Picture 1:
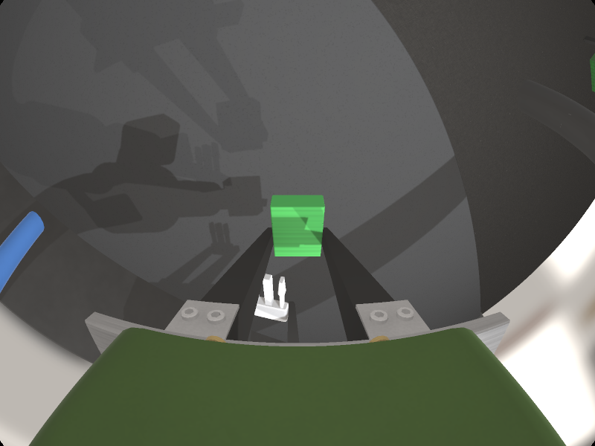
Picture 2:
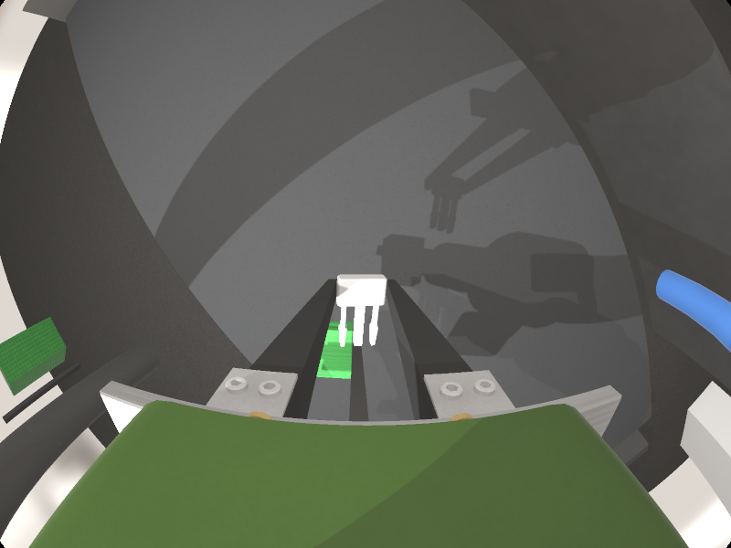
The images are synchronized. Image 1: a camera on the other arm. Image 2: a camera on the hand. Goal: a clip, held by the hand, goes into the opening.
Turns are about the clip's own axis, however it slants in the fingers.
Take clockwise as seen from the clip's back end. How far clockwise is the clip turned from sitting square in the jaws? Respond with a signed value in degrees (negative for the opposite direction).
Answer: -12
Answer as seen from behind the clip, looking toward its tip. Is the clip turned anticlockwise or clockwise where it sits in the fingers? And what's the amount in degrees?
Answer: 12° anticlockwise
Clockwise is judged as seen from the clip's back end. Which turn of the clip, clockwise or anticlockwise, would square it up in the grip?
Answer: clockwise
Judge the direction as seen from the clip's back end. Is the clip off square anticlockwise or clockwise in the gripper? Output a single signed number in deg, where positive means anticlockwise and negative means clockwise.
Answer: 12
